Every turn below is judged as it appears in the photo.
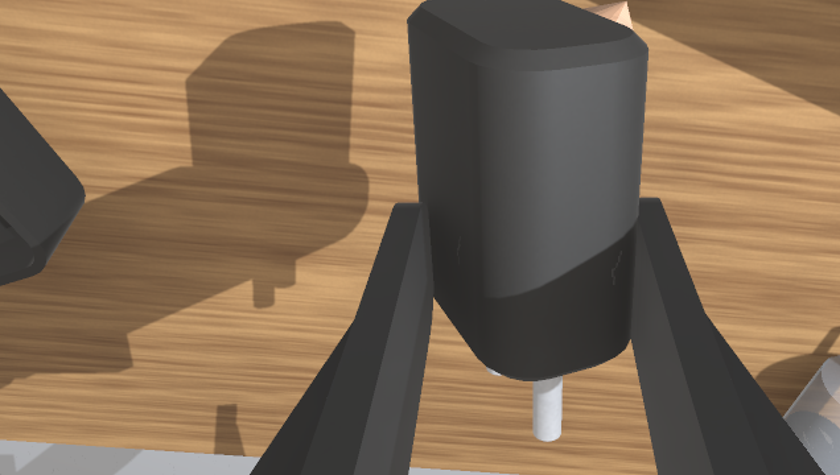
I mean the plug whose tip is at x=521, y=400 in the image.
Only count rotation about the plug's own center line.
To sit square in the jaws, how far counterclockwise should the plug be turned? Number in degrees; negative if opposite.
-24.1
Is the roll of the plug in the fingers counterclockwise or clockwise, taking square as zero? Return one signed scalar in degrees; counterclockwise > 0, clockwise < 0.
24.1
